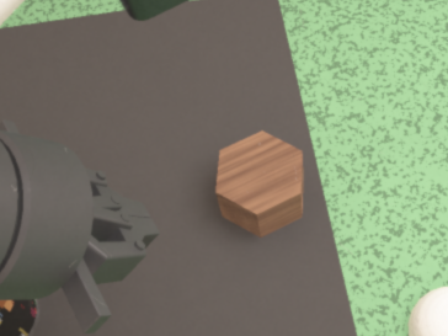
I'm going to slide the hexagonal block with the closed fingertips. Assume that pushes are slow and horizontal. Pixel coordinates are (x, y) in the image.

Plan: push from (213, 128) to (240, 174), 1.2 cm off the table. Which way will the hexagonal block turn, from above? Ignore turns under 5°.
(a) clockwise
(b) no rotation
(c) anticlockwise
c
